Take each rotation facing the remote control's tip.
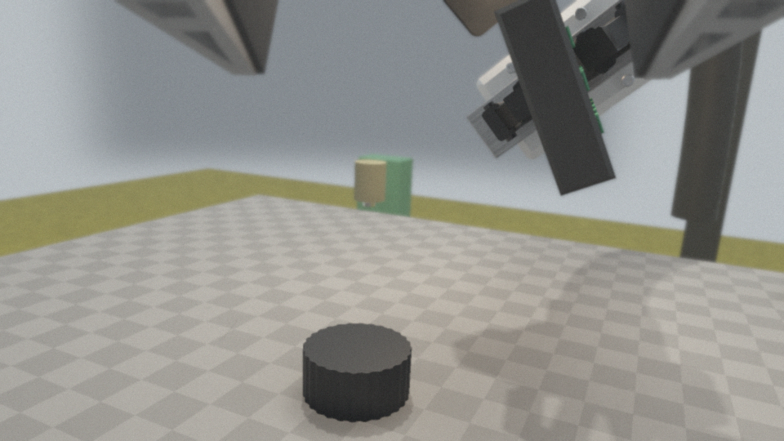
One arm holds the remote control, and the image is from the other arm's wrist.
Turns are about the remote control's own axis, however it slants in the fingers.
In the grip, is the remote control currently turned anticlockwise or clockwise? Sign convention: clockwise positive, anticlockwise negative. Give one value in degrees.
15
